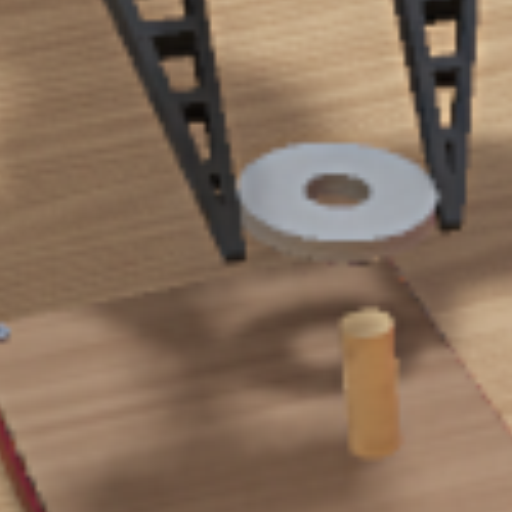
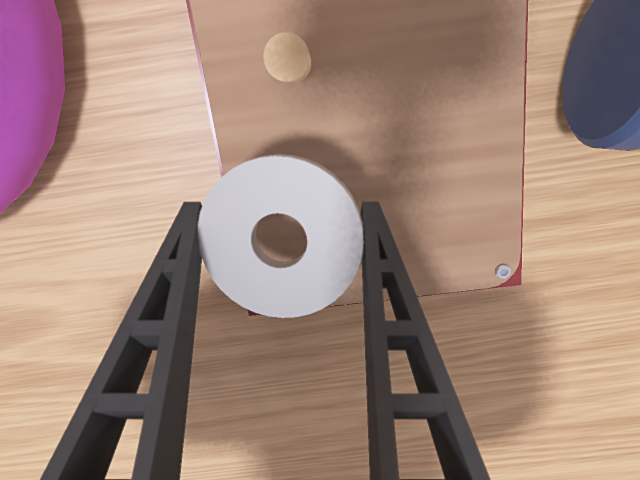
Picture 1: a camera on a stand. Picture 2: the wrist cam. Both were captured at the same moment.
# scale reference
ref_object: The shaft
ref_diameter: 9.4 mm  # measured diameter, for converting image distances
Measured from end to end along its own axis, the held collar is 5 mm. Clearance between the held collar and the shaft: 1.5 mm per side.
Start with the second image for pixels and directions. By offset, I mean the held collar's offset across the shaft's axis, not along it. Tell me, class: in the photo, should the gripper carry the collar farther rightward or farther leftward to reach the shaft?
It should carry it farther rightward.

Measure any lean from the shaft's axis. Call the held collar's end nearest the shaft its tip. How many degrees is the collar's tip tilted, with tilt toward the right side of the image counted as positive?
6°

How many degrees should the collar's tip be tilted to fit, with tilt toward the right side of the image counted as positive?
-6°

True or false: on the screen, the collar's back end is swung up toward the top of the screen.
True

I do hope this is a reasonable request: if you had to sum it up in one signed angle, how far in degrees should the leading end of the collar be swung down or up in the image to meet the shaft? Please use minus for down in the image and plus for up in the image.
+3°

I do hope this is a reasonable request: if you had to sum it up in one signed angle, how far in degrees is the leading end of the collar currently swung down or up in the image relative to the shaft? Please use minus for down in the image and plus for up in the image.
-3°

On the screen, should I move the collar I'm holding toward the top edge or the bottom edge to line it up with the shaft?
top

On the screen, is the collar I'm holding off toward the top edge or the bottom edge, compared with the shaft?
bottom

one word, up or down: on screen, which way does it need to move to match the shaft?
up
